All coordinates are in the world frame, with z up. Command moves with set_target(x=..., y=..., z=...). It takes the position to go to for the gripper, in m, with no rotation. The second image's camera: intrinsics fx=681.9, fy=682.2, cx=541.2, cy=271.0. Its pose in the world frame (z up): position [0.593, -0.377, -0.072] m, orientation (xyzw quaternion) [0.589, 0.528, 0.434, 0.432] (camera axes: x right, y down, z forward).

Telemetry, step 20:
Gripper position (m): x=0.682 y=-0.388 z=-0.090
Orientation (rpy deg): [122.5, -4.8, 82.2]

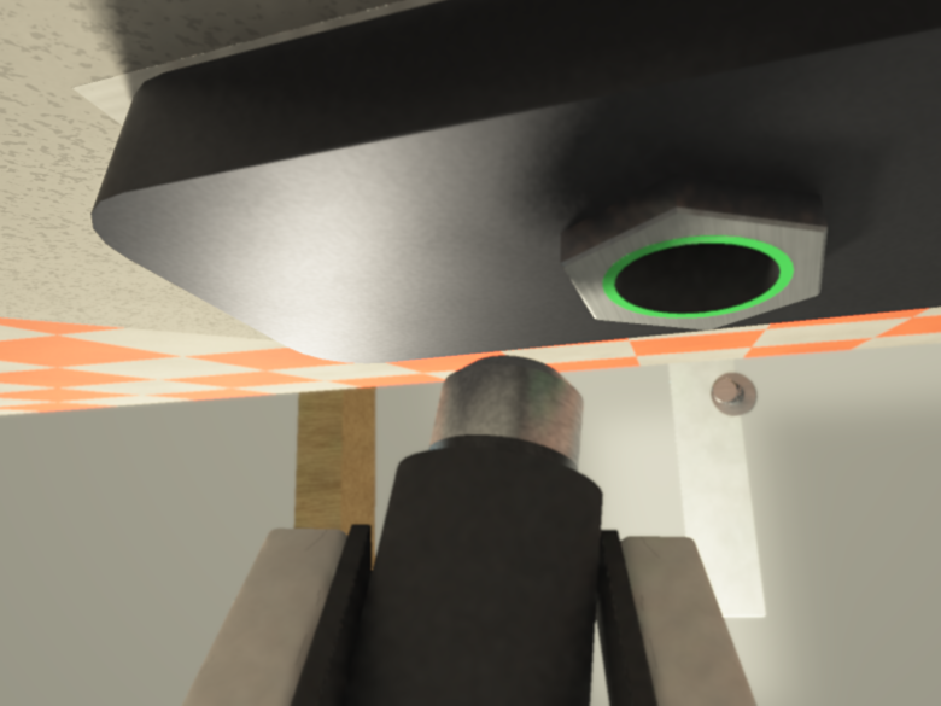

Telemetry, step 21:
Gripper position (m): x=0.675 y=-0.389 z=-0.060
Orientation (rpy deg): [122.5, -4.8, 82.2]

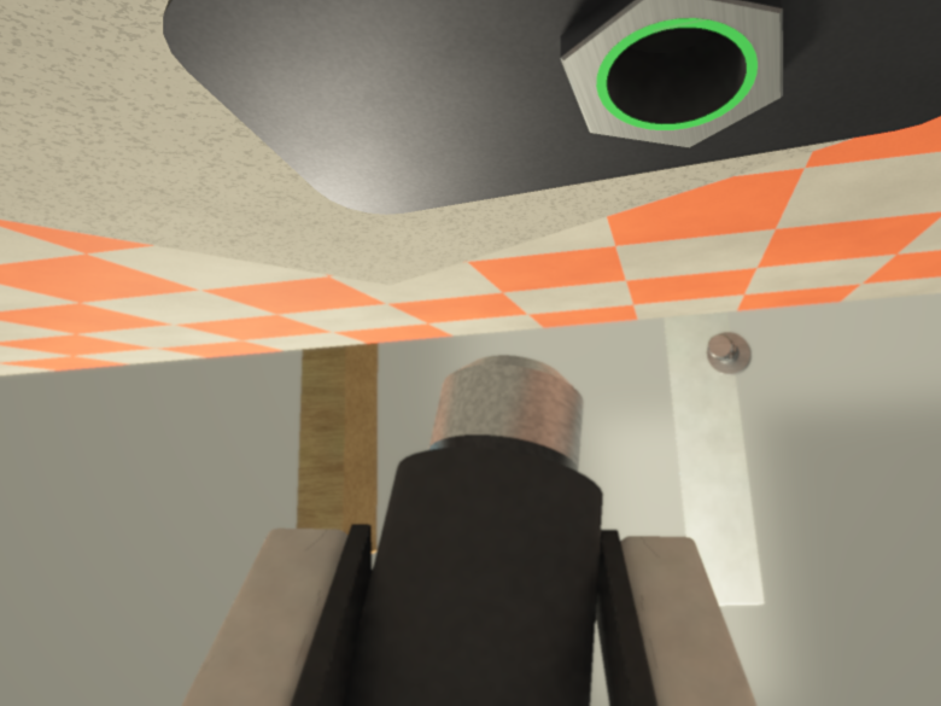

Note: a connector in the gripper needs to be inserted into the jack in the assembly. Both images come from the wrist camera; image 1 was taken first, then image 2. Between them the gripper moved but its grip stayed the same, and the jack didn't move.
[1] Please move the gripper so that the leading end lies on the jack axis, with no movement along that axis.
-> set_target(x=0.662, y=-0.367, z=-0.062)

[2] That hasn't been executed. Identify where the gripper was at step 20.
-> x=0.682 y=-0.388 z=-0.090
